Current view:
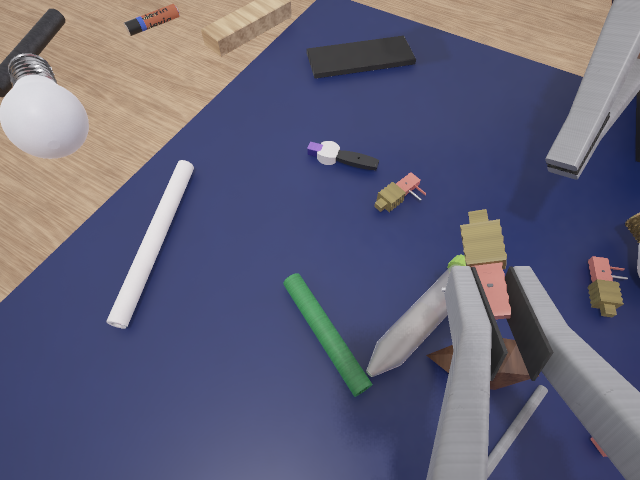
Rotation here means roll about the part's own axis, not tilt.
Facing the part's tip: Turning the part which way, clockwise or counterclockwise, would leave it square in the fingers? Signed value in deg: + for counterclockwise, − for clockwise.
21

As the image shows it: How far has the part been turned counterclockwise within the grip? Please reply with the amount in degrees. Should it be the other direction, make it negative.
21

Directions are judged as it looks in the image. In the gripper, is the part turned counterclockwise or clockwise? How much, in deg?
counterclockwise, 21 degrees

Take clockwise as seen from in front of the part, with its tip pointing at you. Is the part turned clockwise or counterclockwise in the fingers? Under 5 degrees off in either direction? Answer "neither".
clockwise
